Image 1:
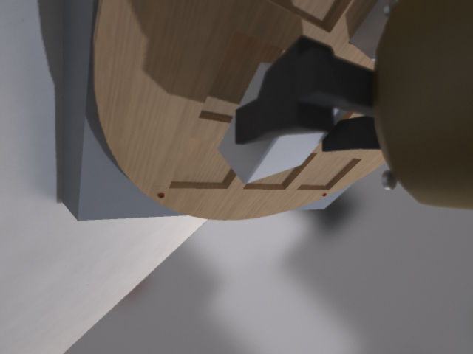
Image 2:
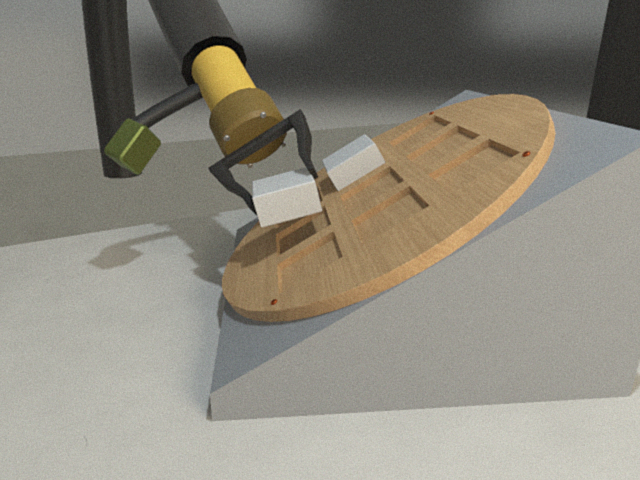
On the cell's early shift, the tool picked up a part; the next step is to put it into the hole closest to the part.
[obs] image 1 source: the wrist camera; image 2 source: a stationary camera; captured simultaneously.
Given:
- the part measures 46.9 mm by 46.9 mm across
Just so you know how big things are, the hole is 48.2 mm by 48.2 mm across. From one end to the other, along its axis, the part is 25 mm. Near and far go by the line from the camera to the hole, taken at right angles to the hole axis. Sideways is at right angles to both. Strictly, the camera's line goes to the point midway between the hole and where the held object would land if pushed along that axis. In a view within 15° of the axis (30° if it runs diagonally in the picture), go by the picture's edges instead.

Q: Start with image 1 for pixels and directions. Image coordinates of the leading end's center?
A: (269, 108)
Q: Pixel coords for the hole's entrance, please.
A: (254, 89)
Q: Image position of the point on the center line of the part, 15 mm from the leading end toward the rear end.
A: (288, 128)
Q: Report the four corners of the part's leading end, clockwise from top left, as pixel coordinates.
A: (260, 63), (320, 69), (274, 135), (218, 146)
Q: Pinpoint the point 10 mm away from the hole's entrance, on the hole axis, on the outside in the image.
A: (261, 100)
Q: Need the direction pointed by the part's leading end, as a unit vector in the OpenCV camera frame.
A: [-0.56, -0.74, 0.37]
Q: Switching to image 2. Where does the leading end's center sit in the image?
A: (289, 210)
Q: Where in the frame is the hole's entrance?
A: (301, 229)
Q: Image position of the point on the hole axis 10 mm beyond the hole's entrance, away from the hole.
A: (295, 219)
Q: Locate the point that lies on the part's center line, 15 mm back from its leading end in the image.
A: (284, 192)
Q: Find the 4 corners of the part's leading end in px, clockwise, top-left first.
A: (261, 209), (313, 195), (321, 211), (262, 227)
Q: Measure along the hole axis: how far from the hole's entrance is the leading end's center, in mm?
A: 18.4 mm
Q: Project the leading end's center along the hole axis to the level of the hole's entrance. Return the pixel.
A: (301, 229)
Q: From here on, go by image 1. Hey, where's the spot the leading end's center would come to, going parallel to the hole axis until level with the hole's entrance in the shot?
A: (255, 87)
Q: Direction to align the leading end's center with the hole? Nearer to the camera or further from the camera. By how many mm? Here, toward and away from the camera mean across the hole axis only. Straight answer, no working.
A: 0.9 mm further
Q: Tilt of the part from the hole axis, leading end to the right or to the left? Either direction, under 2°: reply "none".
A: Left
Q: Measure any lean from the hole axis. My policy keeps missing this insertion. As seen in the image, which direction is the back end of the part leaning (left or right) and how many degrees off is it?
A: Right, 9 degrees
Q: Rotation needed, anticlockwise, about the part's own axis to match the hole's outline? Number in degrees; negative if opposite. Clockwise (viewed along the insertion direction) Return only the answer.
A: -2
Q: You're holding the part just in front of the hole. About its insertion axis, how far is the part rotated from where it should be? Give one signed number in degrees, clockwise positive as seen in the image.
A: -2°
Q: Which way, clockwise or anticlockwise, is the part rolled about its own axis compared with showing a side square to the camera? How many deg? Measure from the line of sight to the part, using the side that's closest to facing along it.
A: 29° anticlockwise
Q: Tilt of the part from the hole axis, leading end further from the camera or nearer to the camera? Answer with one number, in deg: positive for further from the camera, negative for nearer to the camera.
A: -15
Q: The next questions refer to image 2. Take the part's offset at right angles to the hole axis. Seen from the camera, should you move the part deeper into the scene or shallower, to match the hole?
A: Shallower
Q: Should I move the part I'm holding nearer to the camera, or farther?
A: I should move it nearer.
